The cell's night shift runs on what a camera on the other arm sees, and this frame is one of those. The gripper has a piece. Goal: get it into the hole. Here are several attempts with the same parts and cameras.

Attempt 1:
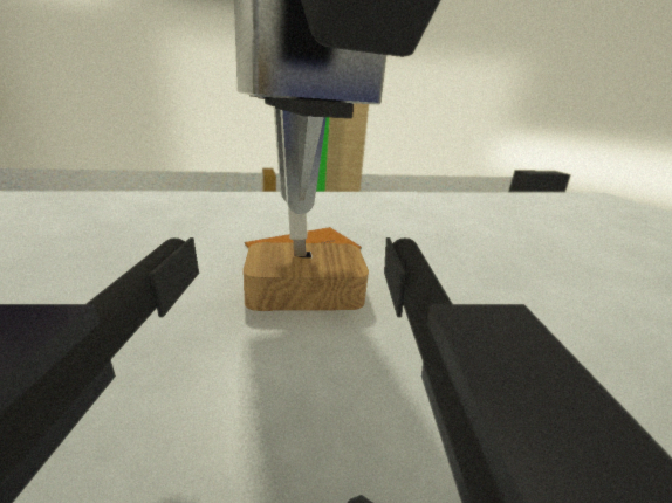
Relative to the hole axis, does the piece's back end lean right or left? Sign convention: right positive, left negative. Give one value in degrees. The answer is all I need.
-5
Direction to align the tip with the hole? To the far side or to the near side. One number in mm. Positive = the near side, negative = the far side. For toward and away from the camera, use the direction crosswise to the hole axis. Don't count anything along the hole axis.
-0.7
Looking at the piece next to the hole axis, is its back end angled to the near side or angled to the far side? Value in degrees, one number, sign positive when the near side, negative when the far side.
-3

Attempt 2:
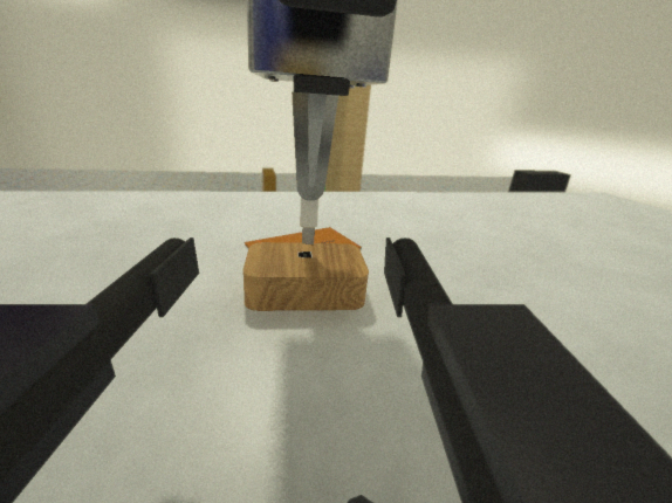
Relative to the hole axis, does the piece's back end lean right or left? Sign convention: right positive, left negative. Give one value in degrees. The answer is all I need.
0
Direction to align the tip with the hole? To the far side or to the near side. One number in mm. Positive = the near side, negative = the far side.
-0.4
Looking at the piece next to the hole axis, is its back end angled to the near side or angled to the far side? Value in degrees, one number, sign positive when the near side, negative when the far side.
0

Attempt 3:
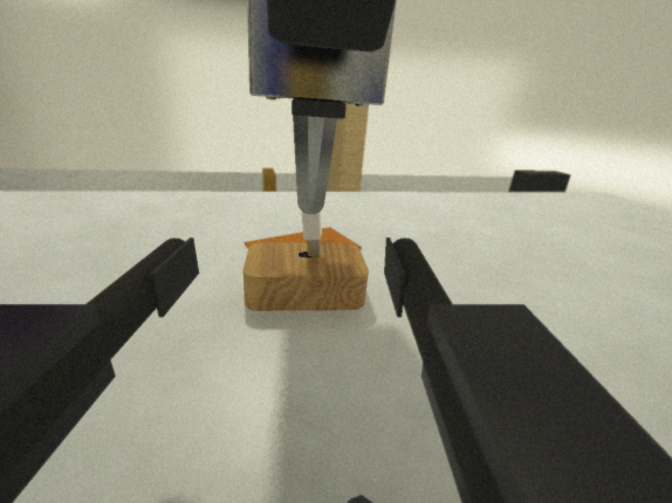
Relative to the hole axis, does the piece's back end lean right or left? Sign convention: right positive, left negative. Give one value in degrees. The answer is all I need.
-6
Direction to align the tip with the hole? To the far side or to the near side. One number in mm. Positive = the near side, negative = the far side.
0.1
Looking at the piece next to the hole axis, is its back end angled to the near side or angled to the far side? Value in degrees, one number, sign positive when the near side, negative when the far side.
-2

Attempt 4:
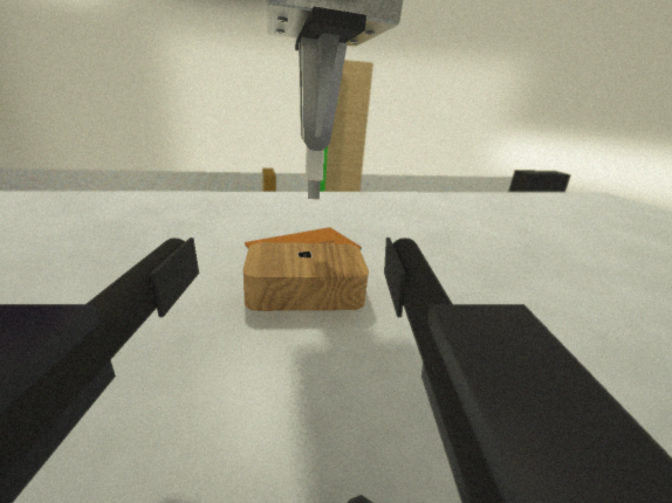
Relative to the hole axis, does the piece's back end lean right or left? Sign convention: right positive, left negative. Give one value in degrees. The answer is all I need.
-1
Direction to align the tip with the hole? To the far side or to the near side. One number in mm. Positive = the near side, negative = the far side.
11.9
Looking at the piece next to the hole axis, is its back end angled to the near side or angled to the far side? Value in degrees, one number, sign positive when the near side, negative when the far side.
-3

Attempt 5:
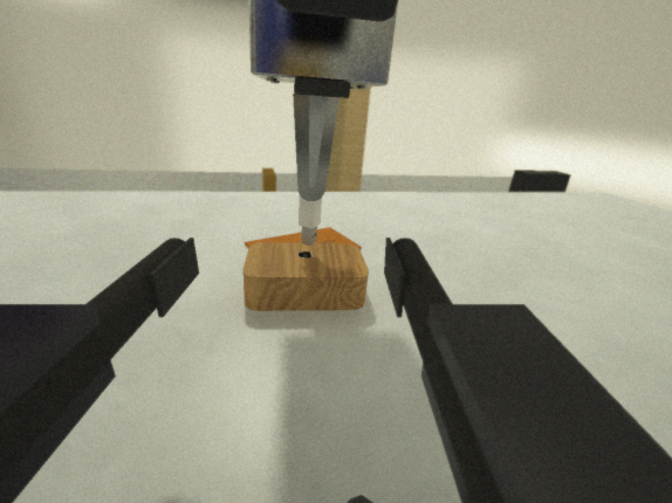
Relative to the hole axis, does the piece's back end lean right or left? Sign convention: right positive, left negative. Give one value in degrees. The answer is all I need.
0
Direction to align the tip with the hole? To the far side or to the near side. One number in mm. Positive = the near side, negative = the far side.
0.3
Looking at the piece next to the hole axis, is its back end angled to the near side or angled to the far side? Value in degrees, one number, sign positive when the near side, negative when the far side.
-2

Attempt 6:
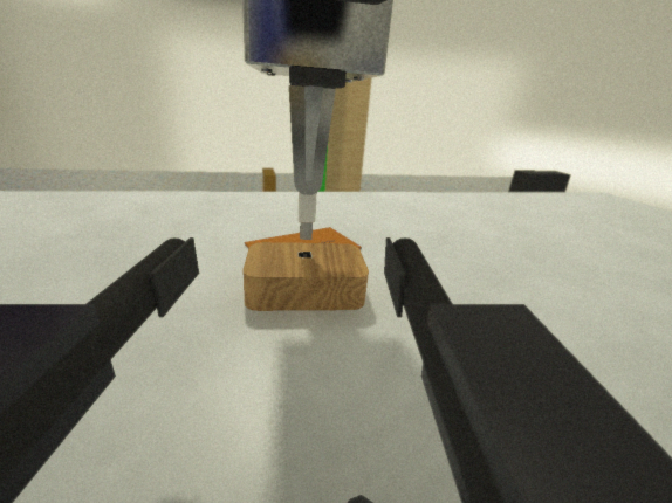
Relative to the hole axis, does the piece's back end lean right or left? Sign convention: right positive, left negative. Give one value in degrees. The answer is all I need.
0
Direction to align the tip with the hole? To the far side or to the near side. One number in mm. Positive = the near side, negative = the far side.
0.0
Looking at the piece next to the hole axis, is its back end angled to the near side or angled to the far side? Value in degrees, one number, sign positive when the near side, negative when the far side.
0

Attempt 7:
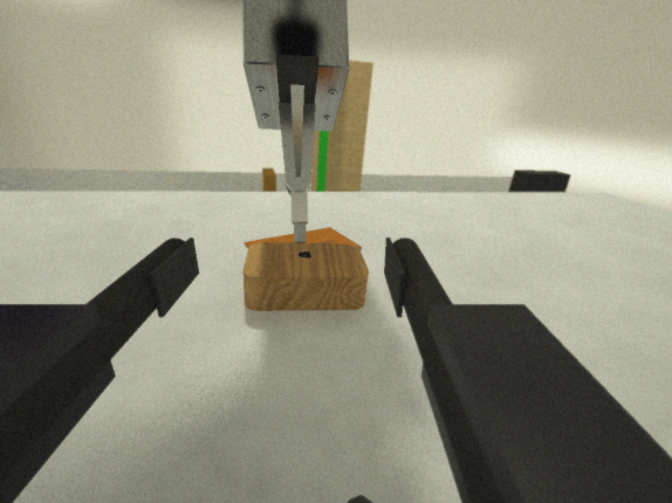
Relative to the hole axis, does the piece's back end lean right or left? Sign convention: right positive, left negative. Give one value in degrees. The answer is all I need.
-3
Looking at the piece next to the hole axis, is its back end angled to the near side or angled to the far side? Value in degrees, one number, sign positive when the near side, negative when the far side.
-30

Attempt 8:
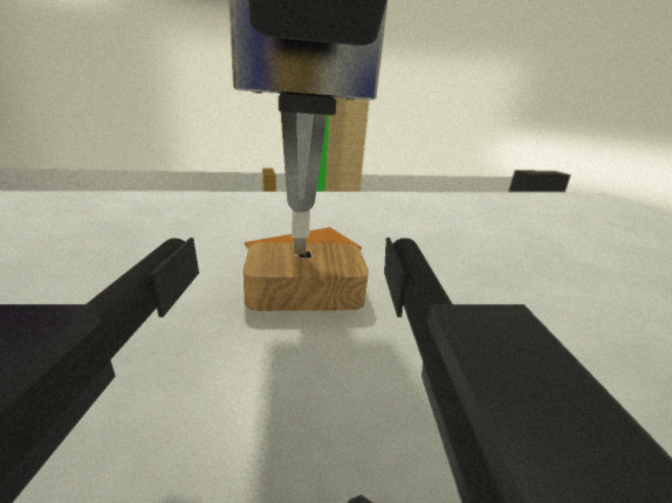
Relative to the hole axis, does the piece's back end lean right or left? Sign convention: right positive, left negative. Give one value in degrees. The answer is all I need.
0
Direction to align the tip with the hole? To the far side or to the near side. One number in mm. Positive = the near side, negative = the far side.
-3.2
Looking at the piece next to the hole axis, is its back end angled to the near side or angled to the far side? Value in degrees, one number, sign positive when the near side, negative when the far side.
2
